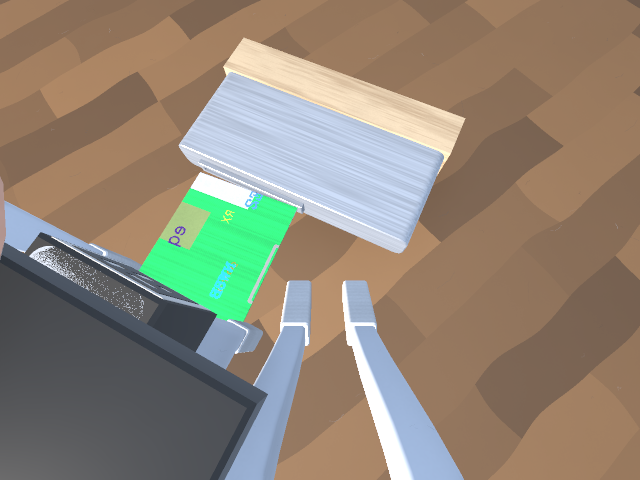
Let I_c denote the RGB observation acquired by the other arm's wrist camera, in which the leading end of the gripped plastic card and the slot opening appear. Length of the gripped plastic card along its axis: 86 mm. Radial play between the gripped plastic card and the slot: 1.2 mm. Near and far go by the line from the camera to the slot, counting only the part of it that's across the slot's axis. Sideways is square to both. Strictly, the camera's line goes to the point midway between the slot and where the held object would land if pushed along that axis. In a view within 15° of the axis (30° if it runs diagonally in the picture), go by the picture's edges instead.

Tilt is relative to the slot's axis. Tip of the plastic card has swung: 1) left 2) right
1
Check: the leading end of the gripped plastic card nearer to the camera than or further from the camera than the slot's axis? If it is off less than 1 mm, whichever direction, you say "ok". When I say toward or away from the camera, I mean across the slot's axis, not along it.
nearer
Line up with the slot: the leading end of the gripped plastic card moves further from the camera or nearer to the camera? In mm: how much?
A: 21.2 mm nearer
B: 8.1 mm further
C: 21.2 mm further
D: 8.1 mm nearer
B
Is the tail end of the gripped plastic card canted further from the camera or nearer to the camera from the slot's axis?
nearer
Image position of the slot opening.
(250, 188)
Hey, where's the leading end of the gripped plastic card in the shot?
(248, 189)
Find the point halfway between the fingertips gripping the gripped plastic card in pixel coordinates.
(187, 302)
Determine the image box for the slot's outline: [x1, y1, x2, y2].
[203, 167, 297, 210]
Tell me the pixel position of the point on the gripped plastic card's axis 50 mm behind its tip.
(198, 279)
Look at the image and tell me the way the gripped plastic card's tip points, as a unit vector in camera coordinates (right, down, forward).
[0.37, -0.86, 0.35]
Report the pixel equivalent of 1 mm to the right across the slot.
2.0
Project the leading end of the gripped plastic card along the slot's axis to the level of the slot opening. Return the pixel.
(251, 183)
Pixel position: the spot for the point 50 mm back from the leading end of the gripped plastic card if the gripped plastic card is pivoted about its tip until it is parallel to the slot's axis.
(195, 278)
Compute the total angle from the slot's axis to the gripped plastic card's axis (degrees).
6°
